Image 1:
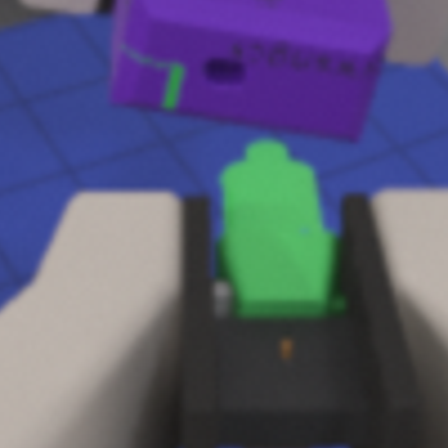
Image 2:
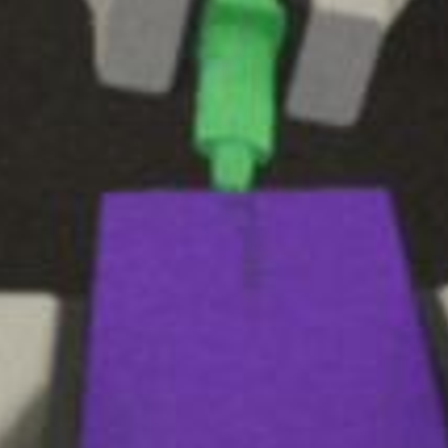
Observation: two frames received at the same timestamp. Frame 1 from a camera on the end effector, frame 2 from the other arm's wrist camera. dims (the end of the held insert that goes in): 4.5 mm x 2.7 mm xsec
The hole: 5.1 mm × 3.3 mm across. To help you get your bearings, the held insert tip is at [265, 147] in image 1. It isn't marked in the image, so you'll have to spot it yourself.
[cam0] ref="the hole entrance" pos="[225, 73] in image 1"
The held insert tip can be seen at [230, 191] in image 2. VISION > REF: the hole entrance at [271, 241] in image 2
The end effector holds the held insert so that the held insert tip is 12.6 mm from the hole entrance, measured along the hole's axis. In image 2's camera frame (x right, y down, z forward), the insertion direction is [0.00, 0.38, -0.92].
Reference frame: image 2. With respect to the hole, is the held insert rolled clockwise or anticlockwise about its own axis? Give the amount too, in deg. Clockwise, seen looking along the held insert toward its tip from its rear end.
Hard to tell from this view: probably between 0.0 degrees and 28.0 degrees anticlockwise. A closer look or another angle would help.

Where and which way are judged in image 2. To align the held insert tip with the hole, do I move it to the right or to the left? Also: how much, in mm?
4.2 mm right

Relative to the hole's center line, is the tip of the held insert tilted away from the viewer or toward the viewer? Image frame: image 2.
Away

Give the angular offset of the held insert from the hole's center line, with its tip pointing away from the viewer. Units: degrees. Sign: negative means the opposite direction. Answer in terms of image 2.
10.3

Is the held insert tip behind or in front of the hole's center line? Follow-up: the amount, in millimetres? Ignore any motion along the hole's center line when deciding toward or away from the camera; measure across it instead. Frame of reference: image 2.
0.5 mm behind

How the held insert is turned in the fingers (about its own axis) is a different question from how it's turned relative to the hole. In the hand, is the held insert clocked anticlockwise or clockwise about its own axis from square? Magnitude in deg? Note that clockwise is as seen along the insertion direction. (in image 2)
Unclear from this view: probably between 10.0 degrees clockwise and 18.0 degrees anticlockwise. A closer look or another angle would help.

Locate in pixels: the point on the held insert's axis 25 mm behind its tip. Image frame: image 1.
[275, 250]

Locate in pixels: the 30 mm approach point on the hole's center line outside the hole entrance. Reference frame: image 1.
[236, 233]

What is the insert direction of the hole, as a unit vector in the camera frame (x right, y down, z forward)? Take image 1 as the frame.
[-0.01, -0.38, 0.93]

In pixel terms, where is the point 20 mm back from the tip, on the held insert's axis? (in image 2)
[236, 89]

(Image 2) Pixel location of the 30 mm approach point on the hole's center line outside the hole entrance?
[259, 116]

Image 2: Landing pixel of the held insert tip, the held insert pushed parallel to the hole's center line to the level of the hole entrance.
[233, 248]

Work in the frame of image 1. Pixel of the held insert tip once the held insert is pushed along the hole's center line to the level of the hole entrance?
[259, 85]

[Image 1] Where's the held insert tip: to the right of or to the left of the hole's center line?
Right
